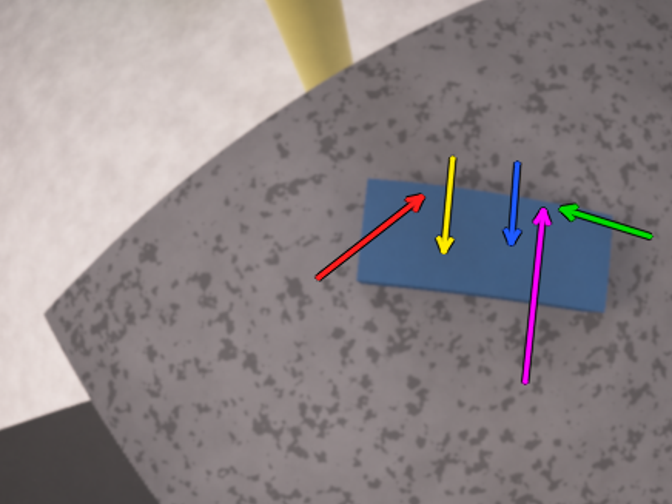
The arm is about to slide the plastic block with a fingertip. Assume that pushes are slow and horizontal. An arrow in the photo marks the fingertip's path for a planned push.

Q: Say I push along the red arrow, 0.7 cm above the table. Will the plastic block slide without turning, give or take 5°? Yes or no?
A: No
